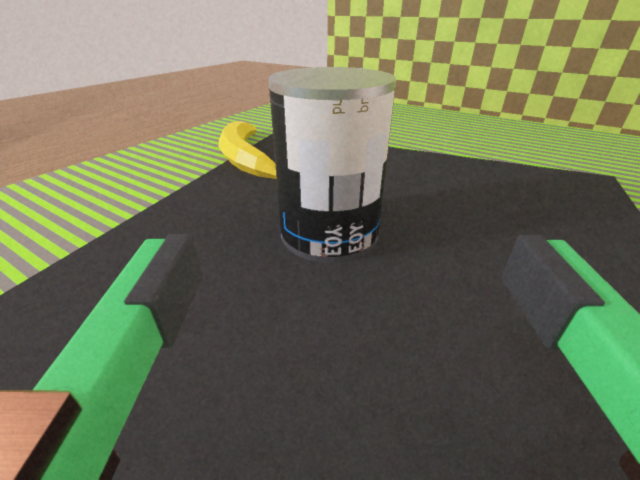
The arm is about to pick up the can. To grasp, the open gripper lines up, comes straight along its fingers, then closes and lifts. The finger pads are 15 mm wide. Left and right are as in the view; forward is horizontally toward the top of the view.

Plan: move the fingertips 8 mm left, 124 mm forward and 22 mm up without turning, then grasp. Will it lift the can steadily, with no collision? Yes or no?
Yes
